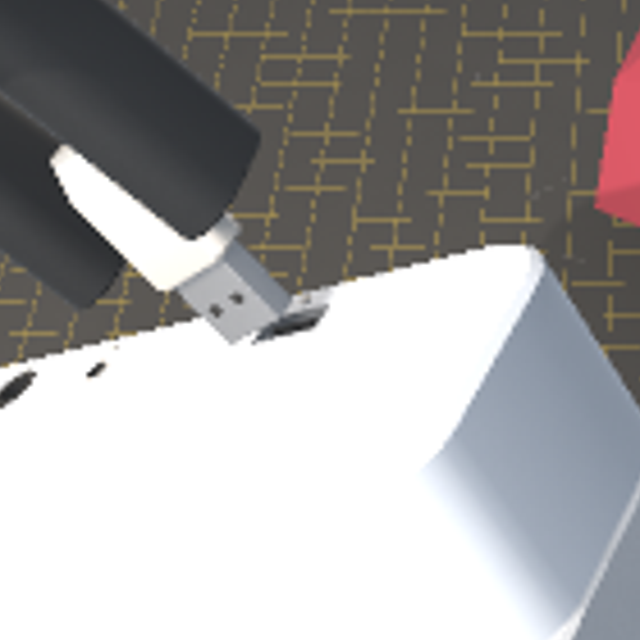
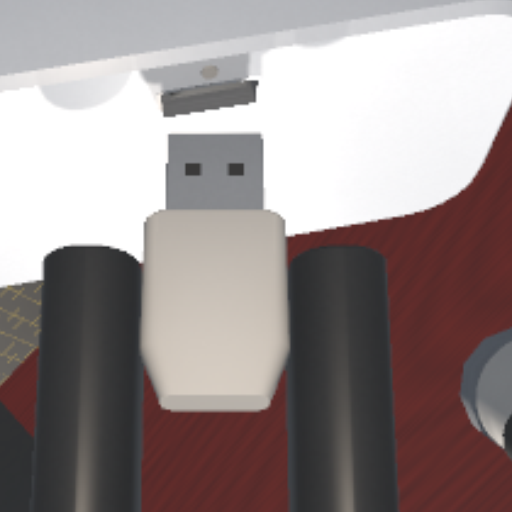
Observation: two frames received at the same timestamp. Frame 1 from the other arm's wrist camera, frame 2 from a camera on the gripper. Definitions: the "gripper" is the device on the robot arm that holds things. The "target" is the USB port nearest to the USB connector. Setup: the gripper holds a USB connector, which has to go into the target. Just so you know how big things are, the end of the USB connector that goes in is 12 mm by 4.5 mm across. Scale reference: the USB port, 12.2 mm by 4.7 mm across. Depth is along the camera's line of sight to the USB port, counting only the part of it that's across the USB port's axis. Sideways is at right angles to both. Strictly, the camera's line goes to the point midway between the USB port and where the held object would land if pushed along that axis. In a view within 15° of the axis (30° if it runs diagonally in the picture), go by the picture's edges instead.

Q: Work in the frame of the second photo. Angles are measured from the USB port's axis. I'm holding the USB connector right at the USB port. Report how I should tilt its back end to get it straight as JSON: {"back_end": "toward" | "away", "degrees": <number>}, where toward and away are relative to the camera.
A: {"back_end": "away", "degrees": 2}
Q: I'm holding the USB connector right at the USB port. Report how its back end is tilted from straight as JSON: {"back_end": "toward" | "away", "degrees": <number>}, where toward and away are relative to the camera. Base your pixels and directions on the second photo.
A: {"back_end": "toward", "degrees": 2}
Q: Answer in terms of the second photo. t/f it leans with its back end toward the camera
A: true
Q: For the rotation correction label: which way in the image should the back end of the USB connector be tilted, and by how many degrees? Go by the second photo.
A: Right, 11°
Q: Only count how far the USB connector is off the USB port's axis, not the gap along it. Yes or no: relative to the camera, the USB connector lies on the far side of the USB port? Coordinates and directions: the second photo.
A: Yes
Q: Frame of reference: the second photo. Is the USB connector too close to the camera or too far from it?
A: Too far
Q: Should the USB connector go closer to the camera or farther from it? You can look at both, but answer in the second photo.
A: Closer
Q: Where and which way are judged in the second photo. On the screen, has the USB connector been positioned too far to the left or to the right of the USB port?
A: It has been positioned too far to the left.
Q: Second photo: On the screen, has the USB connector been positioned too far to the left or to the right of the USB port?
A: It has been positioned too far to the left.
